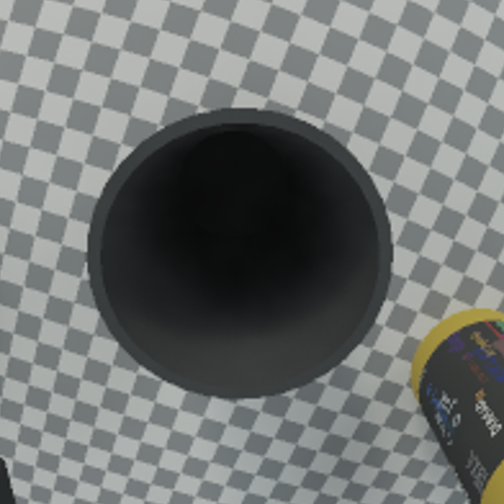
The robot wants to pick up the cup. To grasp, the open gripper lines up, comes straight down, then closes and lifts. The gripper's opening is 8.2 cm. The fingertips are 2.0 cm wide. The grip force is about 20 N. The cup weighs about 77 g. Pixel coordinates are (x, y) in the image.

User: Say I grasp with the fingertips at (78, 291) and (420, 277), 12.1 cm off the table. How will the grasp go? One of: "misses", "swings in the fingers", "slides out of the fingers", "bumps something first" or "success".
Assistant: misses
